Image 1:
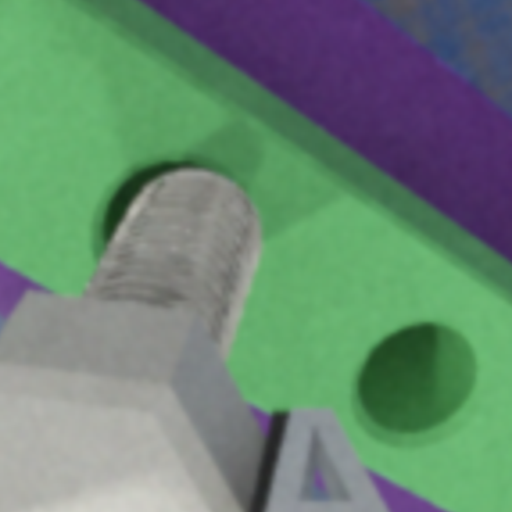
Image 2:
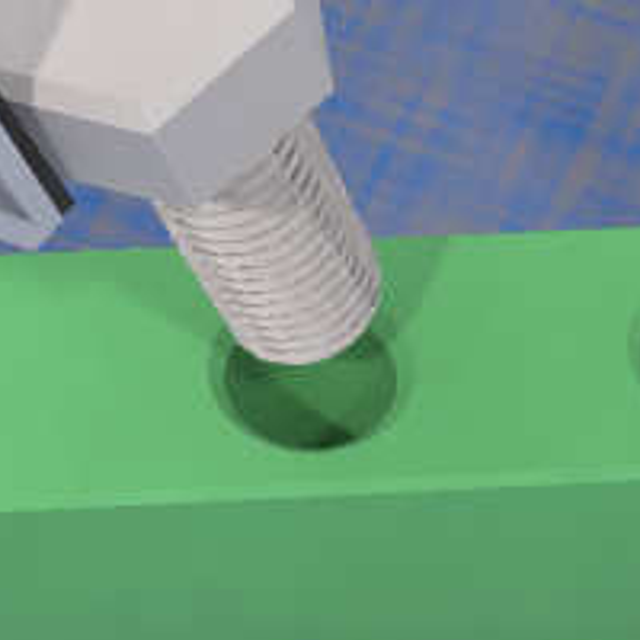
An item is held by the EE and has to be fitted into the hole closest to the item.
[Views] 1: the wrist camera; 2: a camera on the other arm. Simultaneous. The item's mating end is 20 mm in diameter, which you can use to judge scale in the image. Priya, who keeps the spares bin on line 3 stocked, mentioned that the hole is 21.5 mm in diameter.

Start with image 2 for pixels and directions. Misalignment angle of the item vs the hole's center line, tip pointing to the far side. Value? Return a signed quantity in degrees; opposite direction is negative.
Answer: 14
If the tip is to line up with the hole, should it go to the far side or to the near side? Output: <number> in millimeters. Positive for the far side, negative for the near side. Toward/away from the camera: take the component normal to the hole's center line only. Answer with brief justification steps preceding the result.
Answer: Image 2: tip at (304, 292), hole at (311, 368)
Image 1: tip at (196, 230), hole at (173, 232)
Let g be the gap along the axis, d the offset away from image 2's camera, and s the offset to the right in image 2
s ≈ -1.1 mm
In image 2 it looks 8.9 mm out along the axis: 0.61 g + 0.79 d = 8.9
In image 1 it looks 1.1 mm out along the axis: 0.41 g - 0.43 d + 0.8 s = 1.1
Solving: g = 9.2 mm, d = 4.2 mm
Final answer: -4.2
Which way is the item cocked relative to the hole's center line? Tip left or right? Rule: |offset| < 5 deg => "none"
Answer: Right
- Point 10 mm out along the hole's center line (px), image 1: (184, 258)
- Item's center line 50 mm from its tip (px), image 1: (120, 404)
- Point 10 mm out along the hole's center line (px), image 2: (312, 316)
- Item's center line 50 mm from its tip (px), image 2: (187, 80)
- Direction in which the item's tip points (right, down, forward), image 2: [0.23, 0.22, 0.95]
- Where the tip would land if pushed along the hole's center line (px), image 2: (302, 341)
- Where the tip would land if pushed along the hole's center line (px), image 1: (186, 207)
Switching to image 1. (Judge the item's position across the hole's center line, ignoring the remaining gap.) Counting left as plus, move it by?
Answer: 3.2 mm
